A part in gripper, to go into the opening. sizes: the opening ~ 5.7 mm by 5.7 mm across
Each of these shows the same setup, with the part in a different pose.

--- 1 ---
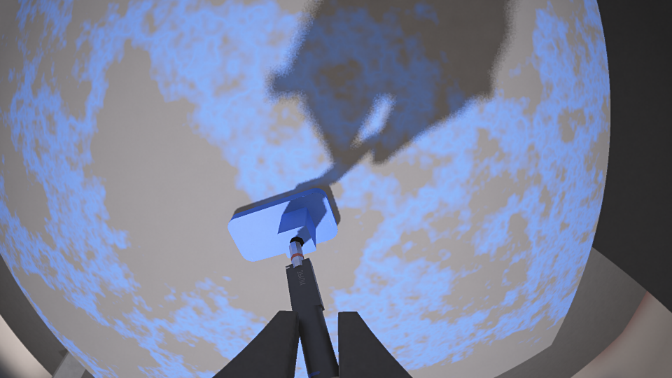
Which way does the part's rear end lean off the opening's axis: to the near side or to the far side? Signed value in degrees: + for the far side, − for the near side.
4
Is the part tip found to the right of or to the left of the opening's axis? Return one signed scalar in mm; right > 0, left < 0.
-0.7
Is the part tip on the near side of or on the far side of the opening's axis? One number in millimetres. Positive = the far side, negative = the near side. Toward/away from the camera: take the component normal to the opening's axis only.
1.0
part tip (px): (295, 245)
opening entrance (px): (296, 242)

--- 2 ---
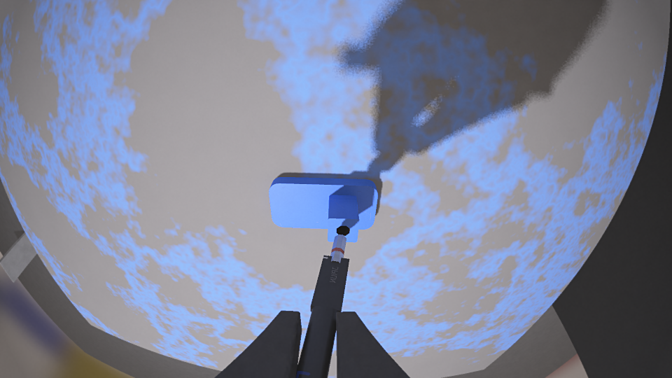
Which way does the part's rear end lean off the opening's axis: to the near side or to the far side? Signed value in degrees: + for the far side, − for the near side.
-1
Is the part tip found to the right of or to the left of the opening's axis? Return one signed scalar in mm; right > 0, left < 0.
-1.2
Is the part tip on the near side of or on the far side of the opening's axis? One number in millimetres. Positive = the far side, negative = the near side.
-1.0
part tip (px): (340, 238)
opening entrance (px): (343, 230)

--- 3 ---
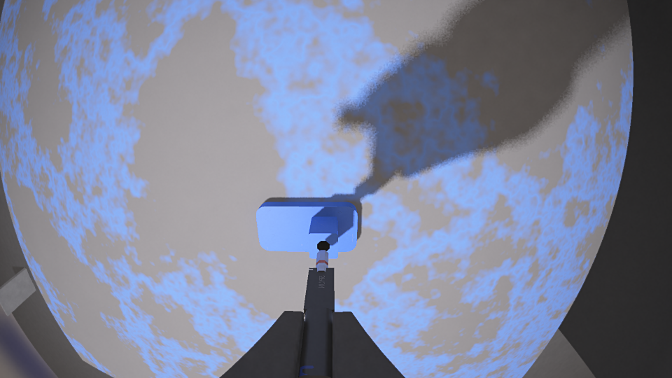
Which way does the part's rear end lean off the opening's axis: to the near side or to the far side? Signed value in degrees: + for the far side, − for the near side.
0
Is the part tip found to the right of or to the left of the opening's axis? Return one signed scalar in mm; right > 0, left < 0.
0.0
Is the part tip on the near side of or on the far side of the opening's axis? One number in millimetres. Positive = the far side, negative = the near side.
0.0
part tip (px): (322, 254)
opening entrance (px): (323, 246)

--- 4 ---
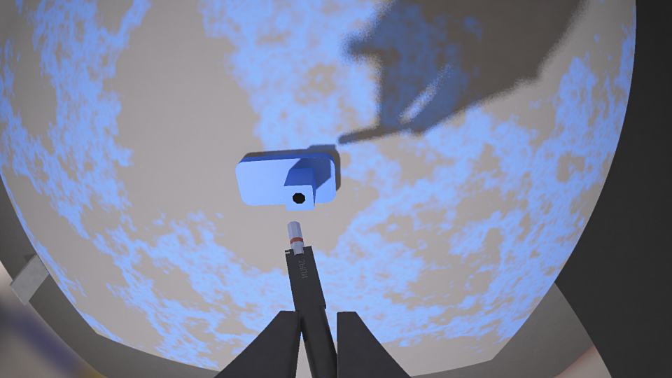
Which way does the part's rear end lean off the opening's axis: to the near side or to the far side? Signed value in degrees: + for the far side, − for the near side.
10
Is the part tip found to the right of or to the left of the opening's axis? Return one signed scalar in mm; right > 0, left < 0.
0.0
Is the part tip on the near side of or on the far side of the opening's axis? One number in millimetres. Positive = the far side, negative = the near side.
0.0
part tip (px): (293, 225)
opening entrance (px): (298, 198)

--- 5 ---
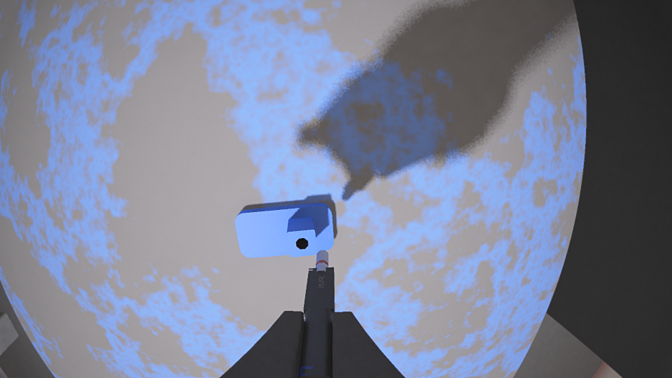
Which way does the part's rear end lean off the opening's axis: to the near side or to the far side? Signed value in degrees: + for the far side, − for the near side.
5
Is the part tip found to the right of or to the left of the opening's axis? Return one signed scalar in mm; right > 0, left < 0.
8.8
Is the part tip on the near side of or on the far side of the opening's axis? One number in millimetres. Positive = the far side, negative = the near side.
0.8
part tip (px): (322, 254)
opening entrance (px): (302, 243)
